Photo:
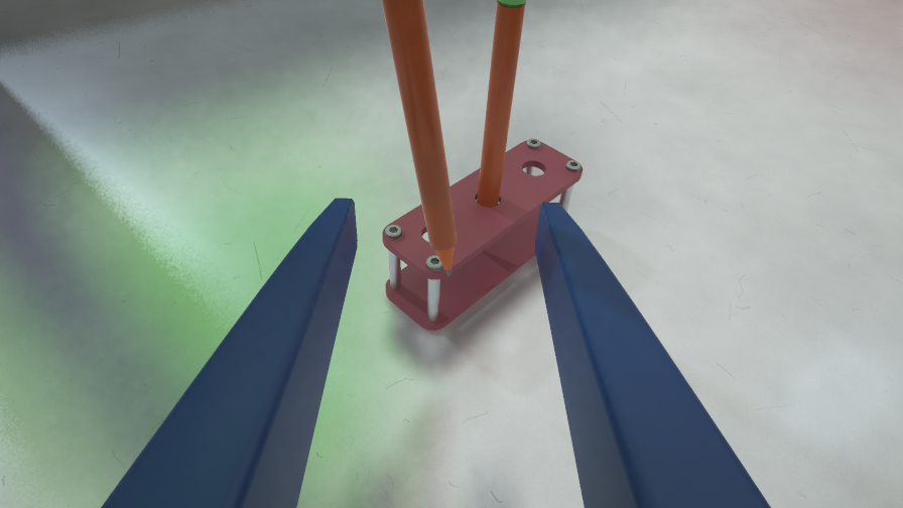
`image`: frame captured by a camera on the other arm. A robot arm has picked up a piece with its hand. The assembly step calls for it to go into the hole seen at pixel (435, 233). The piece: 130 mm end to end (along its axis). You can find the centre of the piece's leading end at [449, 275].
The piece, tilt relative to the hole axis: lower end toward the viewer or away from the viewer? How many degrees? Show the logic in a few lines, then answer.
If it were straight, the piece would be seen about 42° from end-on
It's seen about 39° from end-on
Its top leans 42 - 39 = 3° toward the viewer, so its lower end points away from the viewer
Final answer: 3 degrees away
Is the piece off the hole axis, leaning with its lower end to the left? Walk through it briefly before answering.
Lower end at [449, 275]
50 mm back along its center line: [431, 171]
If it were straight, that would be at [456, 164]
The difference has a component of 24.2 px to the left
At about 3.35 px/mm, that's 24.2 / 3.35 = 7.2 mm
Its top leans asin(7.2 / 50) = 8° that way, so its lower end points to the right
Final answer: No
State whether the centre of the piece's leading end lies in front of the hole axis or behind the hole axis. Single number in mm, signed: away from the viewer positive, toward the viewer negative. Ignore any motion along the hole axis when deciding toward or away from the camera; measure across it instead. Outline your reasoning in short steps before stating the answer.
Lower end at [449, 275], hole at [435, 233]
Gap along the axis ≈ 6.7 mm
Pushed straight in, it lands at [448, 287]
Its miss has a component of 53.0 px toward the viewer
Scale that way ≈ 1.87 px/mm
Offset = 53.0 / 1.87 = 28.3 mm
Final answer: -28.3
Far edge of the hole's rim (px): [436, 223]
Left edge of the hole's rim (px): [421, 232]
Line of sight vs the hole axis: 46 degrees
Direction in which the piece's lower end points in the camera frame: [0.10, 0.65, 0.76]
